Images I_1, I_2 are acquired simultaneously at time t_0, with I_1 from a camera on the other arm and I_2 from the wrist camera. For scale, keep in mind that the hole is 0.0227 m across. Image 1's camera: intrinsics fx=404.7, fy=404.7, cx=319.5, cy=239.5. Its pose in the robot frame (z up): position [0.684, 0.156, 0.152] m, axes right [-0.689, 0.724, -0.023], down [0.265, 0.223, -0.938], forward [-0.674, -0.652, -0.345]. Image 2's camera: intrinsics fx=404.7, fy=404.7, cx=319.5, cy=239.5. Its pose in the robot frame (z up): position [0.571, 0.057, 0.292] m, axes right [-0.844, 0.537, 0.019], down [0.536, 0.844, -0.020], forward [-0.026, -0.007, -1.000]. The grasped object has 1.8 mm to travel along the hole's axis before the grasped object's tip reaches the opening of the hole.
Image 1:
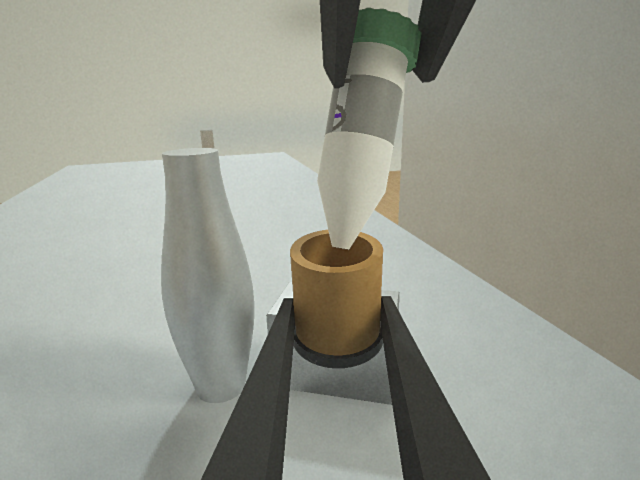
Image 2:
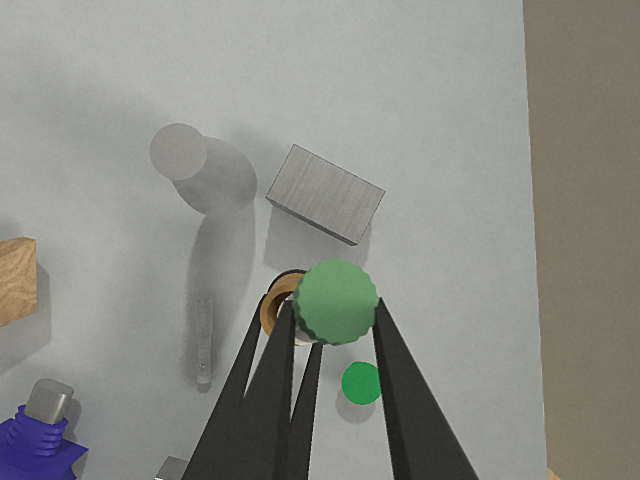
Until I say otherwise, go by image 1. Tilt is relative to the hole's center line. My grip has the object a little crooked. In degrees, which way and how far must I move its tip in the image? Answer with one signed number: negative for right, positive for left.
-10°
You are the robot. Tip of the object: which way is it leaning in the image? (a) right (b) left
b
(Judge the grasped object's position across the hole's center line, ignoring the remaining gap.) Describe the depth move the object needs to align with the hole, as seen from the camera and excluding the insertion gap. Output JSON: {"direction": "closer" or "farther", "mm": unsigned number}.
{"direction": "farther", "mm": 3}
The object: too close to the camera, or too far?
Too close
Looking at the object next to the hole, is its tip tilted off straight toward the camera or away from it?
Its tip is tilted off toward the camera.
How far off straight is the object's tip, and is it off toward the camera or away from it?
27°, toward the camera
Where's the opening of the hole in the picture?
[336, 248]
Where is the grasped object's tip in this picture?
[340, 247]
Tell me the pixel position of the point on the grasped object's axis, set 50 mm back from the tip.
[368, 85]
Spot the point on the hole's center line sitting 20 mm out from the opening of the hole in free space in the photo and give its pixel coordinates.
[335, 187]
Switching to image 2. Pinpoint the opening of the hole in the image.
[291, 315]
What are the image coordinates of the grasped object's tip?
[292, 323]
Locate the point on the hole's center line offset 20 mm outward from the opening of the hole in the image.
[287, 328]
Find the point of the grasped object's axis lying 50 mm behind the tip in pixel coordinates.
[324, 307]
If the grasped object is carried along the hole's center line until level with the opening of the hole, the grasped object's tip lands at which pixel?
[292, 322]
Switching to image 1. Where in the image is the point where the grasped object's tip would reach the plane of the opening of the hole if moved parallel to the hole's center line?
[340, 253]
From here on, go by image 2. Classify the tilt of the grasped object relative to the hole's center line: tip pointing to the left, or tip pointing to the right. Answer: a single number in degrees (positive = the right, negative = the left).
-10
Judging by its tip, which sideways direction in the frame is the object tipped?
Left
